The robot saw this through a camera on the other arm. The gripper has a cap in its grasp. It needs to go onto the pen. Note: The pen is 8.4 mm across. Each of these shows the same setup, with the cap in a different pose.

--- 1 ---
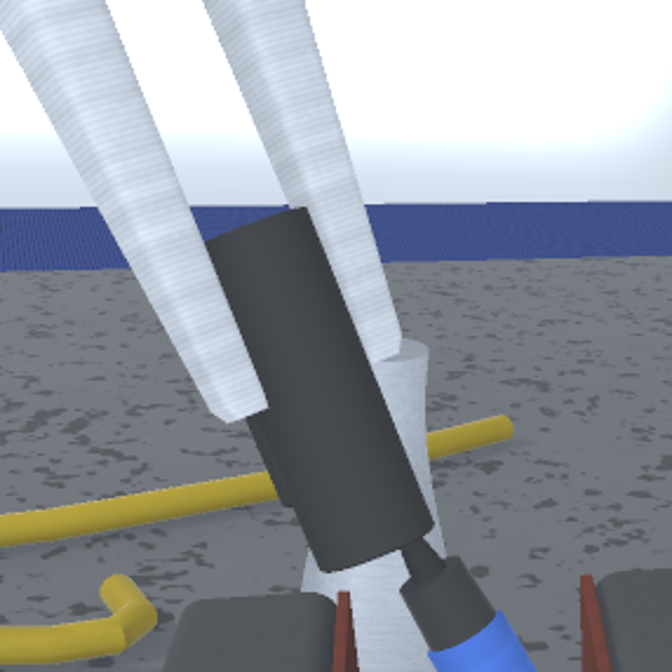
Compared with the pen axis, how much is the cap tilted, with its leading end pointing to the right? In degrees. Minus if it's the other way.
-9
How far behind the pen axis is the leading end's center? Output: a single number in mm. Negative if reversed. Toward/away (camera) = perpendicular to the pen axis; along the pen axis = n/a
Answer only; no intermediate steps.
-3.1
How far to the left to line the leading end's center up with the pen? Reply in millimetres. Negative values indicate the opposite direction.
-3.3
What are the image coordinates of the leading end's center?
[378, 548]
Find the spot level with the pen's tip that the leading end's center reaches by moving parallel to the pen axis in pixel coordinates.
[383, 558]
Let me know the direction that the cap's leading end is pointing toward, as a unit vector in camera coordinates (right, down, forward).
[0.36, 0.91, 0.22]

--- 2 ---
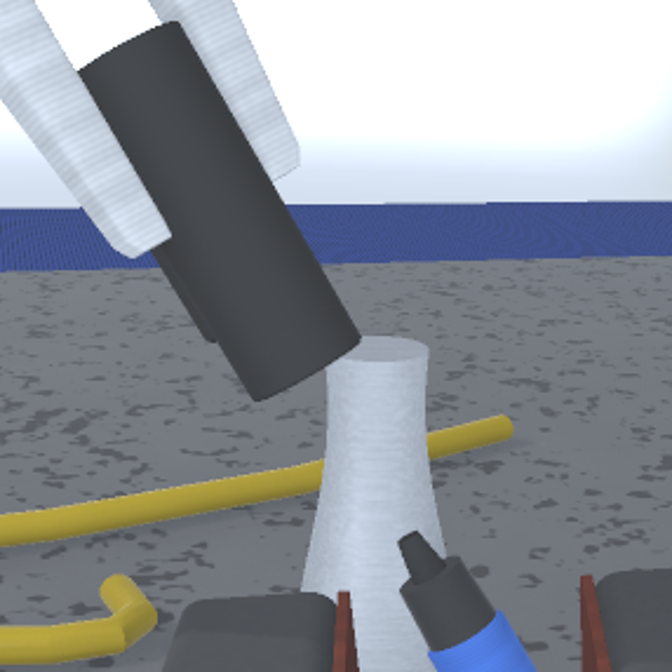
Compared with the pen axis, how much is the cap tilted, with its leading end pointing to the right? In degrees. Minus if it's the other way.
0
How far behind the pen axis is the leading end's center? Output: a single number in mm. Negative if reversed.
0.0
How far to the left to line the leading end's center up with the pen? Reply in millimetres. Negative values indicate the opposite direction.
0.0
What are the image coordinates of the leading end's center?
[308, 371]
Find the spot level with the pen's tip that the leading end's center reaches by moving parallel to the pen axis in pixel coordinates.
[407, 536]
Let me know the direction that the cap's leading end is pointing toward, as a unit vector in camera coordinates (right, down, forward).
[0.48, 0.83, 0.30]

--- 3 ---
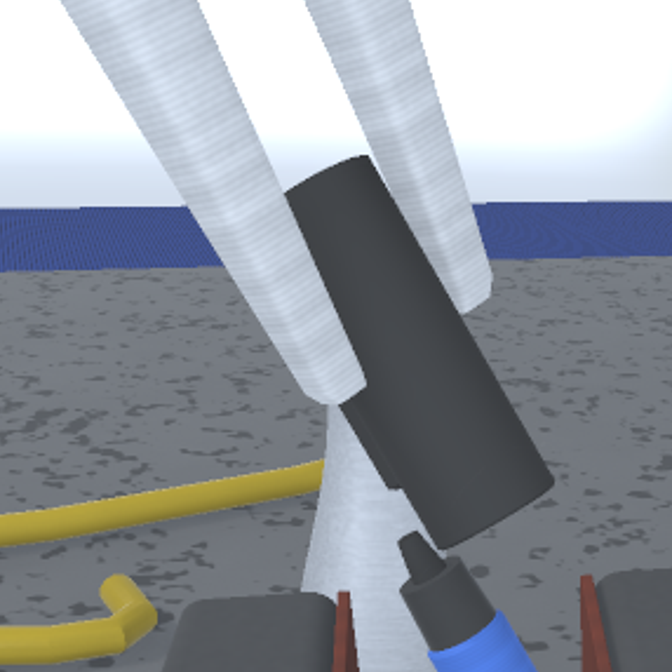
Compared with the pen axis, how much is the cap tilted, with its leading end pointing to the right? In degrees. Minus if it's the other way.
0
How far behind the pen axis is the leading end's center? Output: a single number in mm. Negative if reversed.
-17.9
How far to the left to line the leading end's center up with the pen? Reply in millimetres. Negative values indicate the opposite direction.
8.8
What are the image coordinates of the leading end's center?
[497, 517]
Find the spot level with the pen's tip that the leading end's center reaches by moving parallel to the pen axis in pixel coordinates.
[503, 527]
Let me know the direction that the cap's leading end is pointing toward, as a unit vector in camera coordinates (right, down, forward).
[0.50, 0.85, 0.14]

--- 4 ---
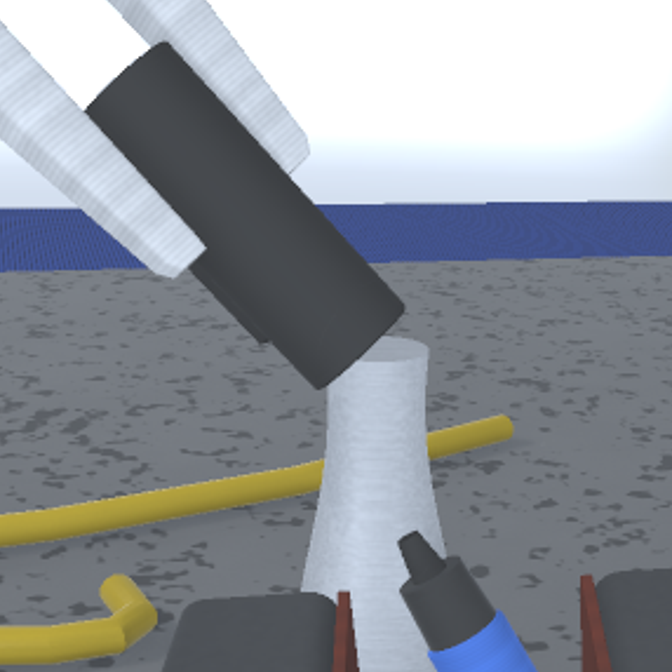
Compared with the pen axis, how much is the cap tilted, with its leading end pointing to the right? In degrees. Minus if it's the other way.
13
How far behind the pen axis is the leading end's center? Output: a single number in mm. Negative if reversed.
3.0
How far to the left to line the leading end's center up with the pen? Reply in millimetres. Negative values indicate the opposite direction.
5.9
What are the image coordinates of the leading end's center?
[362, 349]
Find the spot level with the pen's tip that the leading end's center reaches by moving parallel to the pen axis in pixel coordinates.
[451, 503]
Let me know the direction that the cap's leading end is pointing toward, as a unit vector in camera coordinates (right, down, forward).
[0.66, 0.70, 0.28]

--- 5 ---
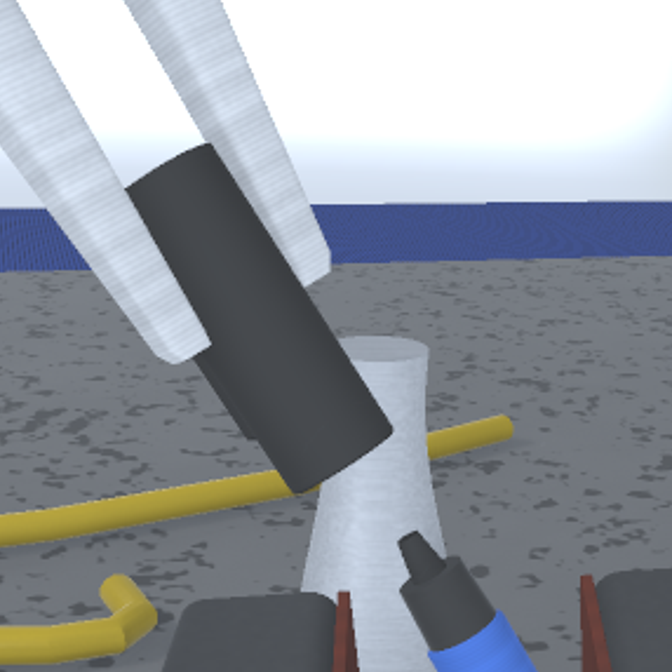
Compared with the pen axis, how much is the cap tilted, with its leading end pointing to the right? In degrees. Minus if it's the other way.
2
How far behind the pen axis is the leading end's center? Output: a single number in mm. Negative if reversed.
3.9
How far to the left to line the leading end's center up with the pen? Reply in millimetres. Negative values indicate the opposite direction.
-1.7
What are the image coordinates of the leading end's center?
[344, 462]
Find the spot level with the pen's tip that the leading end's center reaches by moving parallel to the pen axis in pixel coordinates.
[389, 538]
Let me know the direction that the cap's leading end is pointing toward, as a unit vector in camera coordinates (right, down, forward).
[0.52, 0.82, 0.24]

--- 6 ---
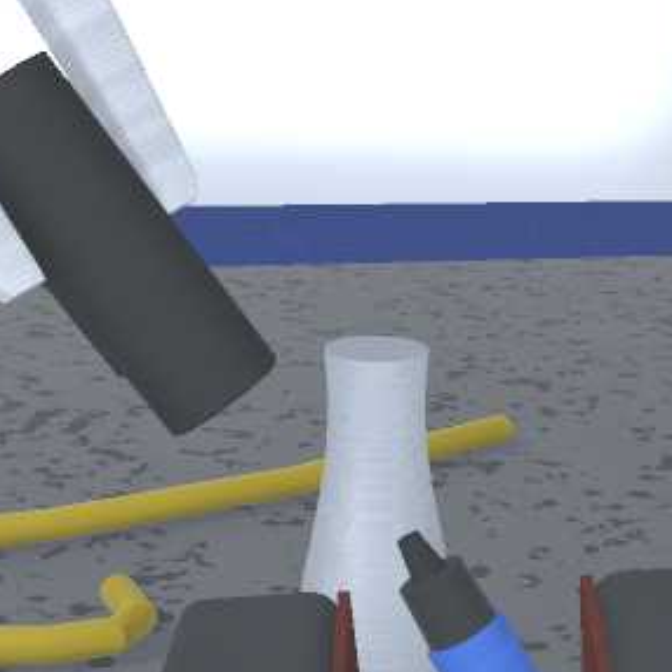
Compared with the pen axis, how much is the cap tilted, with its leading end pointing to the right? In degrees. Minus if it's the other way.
6
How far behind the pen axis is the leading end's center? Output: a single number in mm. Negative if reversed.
-3.6
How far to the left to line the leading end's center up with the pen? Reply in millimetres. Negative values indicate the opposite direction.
-8.5
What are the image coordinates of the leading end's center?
[226, 397]
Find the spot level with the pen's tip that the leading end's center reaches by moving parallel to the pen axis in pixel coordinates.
[341, 584]
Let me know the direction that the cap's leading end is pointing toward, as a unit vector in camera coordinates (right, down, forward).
[0.55, 0.75, 0.35]

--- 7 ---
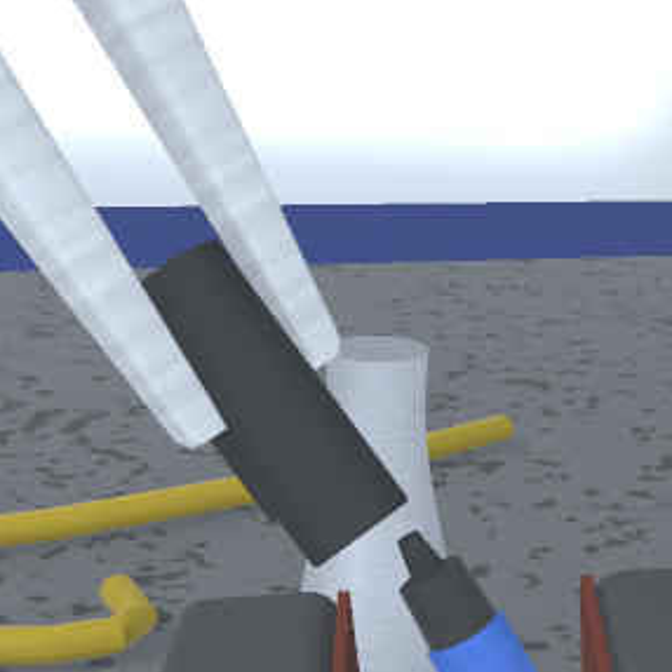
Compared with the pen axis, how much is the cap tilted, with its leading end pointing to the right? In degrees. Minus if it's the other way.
6
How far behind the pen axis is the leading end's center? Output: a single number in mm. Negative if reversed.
6.0
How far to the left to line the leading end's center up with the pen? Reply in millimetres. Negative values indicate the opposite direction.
-4.0
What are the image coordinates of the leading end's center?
[362, 534]
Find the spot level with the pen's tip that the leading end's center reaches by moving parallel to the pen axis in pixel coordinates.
[369, 545]
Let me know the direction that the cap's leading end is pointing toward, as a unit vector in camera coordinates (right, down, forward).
[0.59, 0.80, 0.12]
